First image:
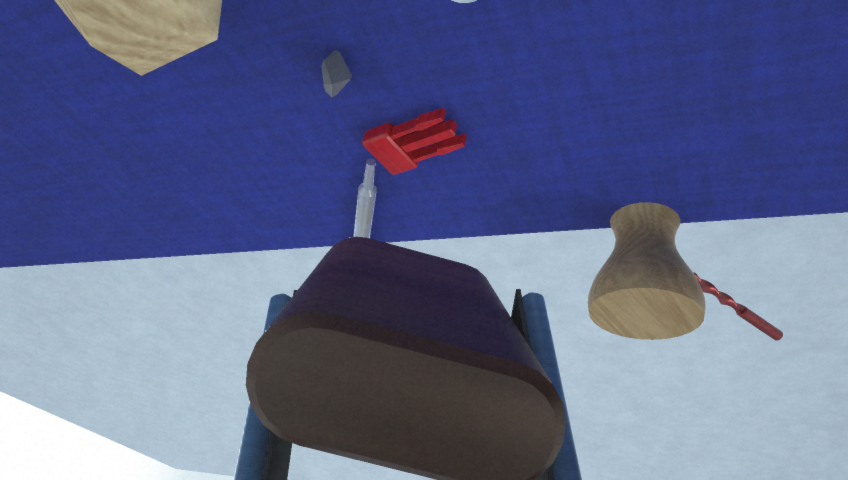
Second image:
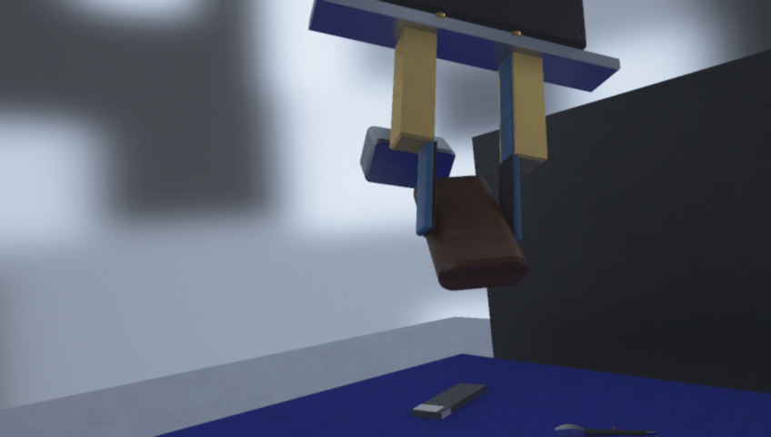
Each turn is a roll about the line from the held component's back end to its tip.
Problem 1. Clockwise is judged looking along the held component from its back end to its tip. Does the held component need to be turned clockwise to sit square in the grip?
No

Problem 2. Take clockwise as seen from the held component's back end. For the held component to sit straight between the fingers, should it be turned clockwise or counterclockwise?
Counterclockwise

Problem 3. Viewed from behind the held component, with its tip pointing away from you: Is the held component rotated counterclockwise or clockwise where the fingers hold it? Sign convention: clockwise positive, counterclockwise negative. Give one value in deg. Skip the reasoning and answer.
+15

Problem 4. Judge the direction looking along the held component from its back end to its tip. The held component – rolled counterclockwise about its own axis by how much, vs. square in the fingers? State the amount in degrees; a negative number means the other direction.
-15
